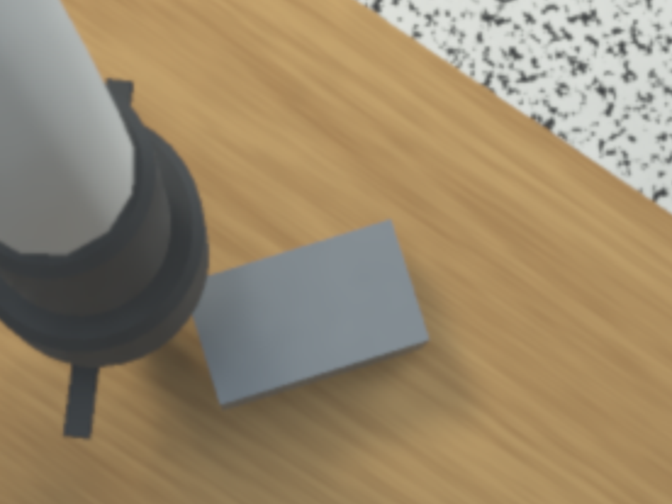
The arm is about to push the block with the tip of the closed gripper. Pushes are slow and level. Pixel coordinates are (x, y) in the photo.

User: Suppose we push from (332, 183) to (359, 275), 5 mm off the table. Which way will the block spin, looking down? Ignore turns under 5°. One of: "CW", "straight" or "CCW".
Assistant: CW
